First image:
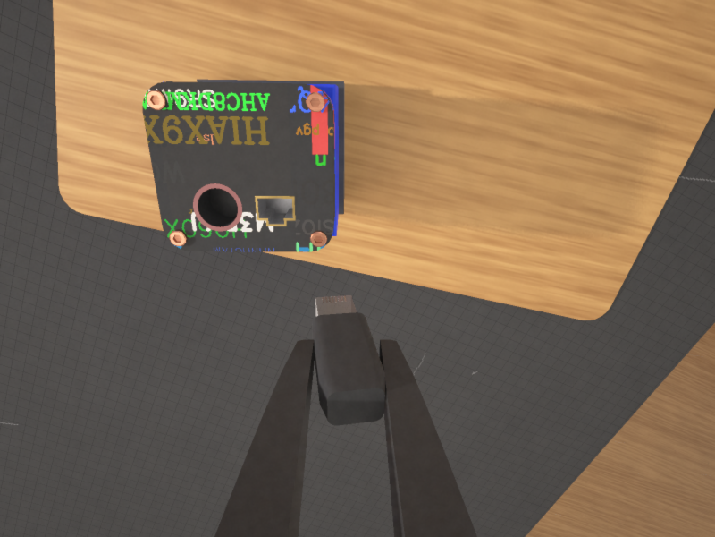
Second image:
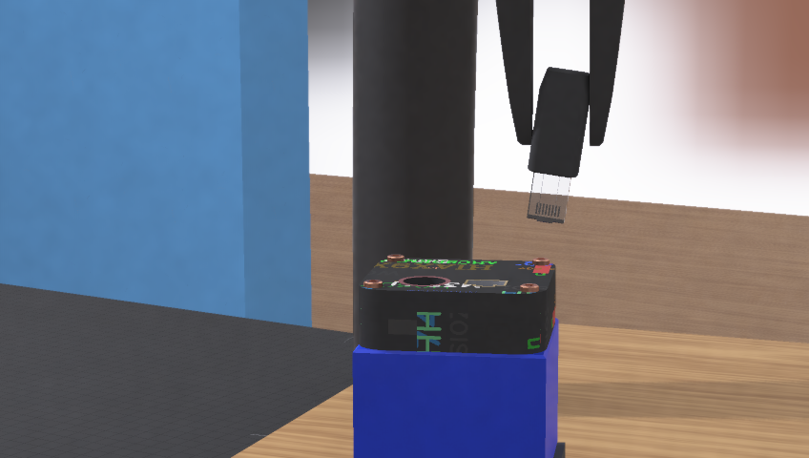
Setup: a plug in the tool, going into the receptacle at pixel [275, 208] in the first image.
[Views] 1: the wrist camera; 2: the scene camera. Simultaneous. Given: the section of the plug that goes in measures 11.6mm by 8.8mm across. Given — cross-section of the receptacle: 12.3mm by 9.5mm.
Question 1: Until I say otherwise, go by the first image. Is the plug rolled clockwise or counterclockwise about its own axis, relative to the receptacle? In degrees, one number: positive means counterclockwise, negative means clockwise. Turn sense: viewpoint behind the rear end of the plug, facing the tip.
0.0
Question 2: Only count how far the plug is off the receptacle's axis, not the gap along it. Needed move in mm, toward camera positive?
17.9 mm
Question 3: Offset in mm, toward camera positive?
-17.9 mm
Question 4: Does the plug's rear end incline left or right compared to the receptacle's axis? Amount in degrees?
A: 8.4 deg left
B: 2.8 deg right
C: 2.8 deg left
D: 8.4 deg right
D
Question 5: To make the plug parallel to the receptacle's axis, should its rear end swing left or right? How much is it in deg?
left, 8.4 deg
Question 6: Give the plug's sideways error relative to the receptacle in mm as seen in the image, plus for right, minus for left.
+28.0 mm
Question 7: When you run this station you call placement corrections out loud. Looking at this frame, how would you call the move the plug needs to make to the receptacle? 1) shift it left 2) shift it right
1
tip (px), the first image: [333, 304]
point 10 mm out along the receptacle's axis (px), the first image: [270, 215]
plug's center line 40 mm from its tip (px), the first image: [351, 387]
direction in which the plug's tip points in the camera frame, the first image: [-0.16, -0.41, 0.90]
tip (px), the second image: [545, 219]
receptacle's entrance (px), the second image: [485, 282]
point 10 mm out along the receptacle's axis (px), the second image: [486, 252]
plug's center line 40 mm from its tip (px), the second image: [564, 92]
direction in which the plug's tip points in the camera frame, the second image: [-0.13, 0.97, 0.22]
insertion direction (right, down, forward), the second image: [0.00, 0.99, 0.17]
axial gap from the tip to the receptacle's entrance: 25.8 mm
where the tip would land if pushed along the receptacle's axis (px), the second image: [545, 300]
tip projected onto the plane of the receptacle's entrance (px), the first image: [335, 273]
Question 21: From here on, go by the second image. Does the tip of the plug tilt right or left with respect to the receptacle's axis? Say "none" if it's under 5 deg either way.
left
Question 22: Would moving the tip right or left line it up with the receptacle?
left
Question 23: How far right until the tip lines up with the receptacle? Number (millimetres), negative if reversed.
-19.1
